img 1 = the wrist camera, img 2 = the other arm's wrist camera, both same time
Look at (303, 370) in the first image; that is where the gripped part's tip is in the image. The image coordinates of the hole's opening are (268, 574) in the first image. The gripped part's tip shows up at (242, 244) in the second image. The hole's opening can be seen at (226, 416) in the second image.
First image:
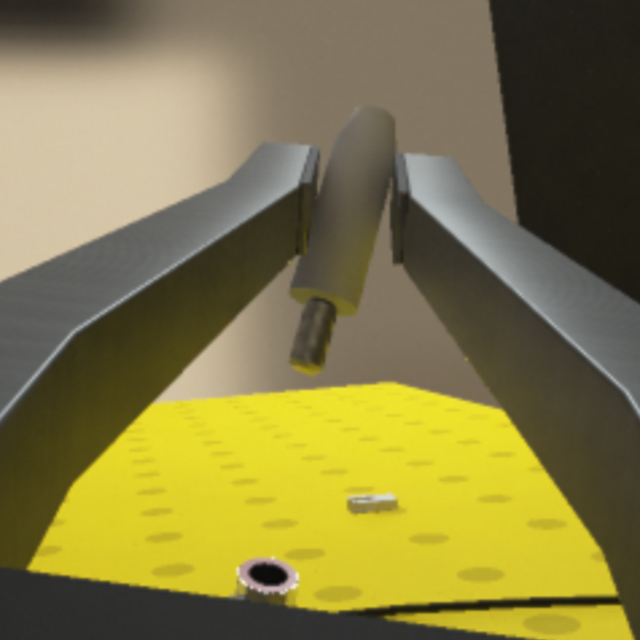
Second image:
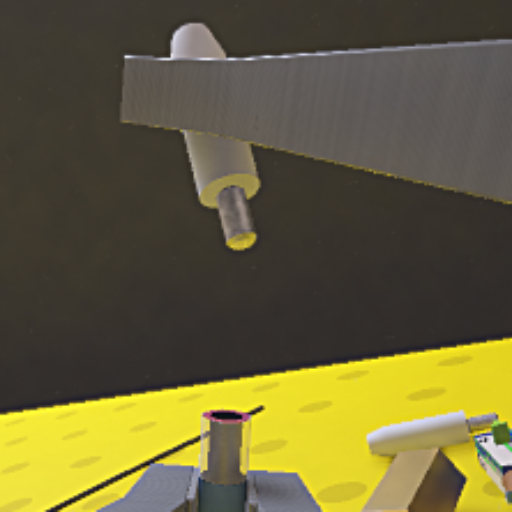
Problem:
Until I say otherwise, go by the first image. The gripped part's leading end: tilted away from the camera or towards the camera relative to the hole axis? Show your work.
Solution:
If it were straight, the gripped part would be seen about 71° from end-on
It's seen about 102° from end-on
Its back end leans 102 - 71 = 31° away from the camera, so its leading end points towards the camera
Answer: towards
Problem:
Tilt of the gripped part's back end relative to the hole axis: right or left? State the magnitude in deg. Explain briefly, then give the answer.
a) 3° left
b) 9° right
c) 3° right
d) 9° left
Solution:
Leading end at (303, 370)
30 mm back along its center line: (352, 196)
If it were straight, that would be at (326, 176)
The difference has a component of 30.6 px right
At about 6.19 px/mm, that's 30.6 / 6.19 = 4.9 mm
Its back end leans asin(4.9 / 30) = 9° that way, so its leading end points left
Answer: b
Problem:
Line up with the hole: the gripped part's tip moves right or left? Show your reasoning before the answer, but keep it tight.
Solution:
Leading end at (303, 370), hole at (268, 574)
Gap along the axis ≈ 31.8 mm
Pushed straight in, it lands at (280, 576)
Its miss has a component of 12.1 px right
Scale that way ≈ 6.53 px/mm
Offset = 12.1 / 6.53 = 1.9 mm
Answer: left
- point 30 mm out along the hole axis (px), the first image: (290, 380)
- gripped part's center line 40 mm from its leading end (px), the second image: (197, 62)
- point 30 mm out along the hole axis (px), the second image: (235, 254)
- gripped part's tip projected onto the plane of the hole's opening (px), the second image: (233, 414)
